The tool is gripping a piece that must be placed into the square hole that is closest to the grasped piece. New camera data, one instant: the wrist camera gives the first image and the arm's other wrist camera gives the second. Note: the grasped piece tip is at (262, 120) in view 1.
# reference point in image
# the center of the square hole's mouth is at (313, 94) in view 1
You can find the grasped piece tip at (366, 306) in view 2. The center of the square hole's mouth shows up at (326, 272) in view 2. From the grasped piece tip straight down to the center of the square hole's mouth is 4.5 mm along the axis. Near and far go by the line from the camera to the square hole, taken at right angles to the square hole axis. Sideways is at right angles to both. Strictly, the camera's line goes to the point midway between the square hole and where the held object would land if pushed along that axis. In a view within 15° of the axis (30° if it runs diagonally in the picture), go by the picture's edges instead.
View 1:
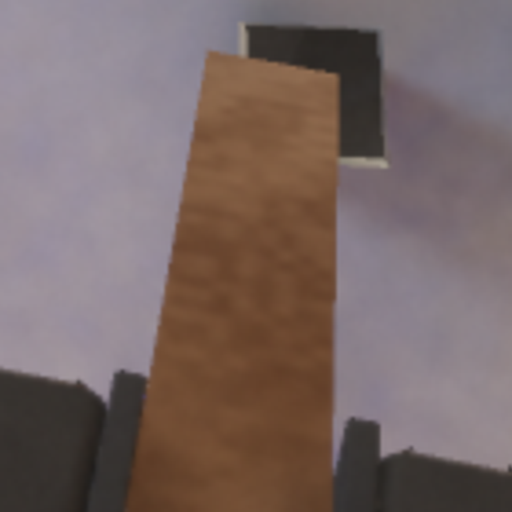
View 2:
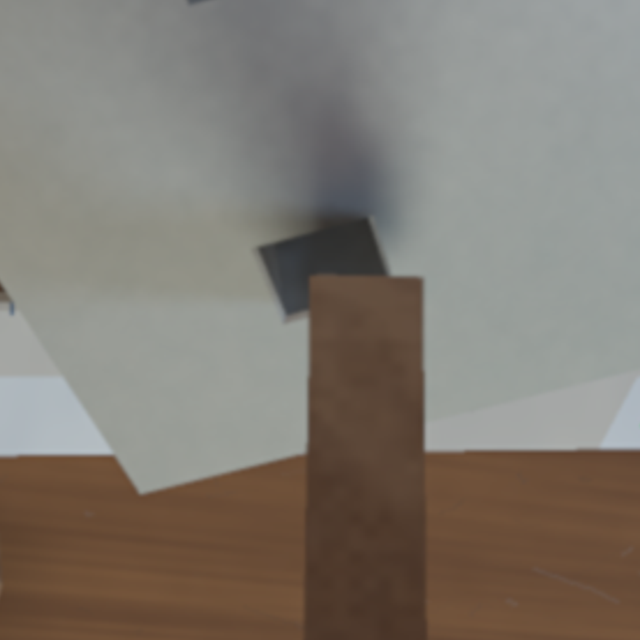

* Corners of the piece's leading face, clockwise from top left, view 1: (214, 55), (329, 77), (309, 185), (196, 163)
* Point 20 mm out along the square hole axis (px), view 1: (257, 236)
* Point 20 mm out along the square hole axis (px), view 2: (360, 471)
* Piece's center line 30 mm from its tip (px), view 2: (365, 631)
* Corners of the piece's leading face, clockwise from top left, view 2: (317, 275), (416, 276), (413, 335), (319, 334)
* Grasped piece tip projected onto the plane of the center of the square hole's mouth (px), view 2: (358, 263)
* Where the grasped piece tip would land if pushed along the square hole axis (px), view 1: (274, 92)

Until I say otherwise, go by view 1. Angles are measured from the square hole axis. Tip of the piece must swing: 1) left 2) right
2

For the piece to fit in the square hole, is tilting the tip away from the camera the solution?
No

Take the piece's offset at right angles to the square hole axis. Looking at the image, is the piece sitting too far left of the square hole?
Yes

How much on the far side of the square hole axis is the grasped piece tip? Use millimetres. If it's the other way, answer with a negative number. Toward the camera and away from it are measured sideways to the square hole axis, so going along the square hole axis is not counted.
1.2

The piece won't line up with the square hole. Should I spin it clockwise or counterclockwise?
Spin it 12° counterclockwise.
